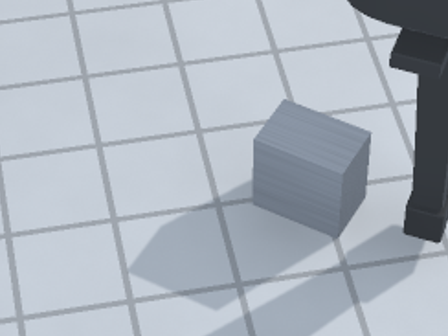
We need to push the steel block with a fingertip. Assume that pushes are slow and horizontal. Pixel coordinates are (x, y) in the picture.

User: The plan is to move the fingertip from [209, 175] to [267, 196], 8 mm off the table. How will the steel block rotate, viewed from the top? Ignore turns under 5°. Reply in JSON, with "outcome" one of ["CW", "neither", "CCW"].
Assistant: {"outcome": "CCW"}
